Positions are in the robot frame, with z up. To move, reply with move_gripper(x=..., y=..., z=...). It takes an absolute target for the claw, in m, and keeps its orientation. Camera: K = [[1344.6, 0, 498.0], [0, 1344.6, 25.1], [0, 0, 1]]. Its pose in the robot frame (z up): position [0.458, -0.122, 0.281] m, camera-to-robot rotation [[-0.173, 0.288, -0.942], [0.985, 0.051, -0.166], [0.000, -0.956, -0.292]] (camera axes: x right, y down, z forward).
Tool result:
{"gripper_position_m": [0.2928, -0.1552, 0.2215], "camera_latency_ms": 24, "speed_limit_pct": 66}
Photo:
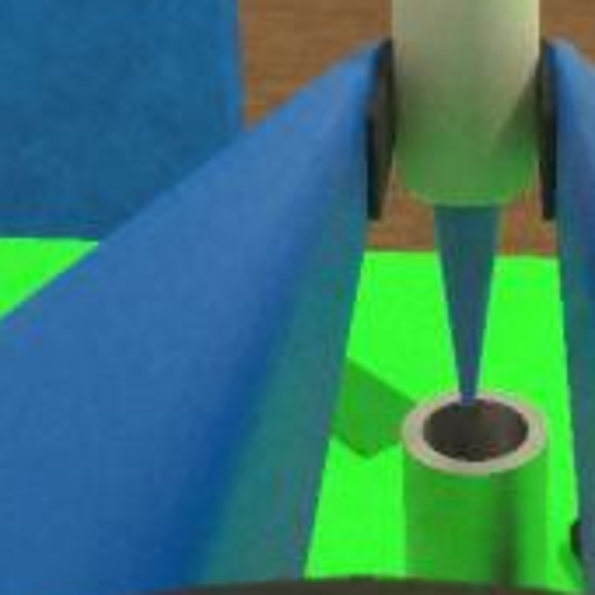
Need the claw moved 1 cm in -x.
move_gripper(x=0.2828, y=-0.1552, z=0.2215)

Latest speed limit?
66%
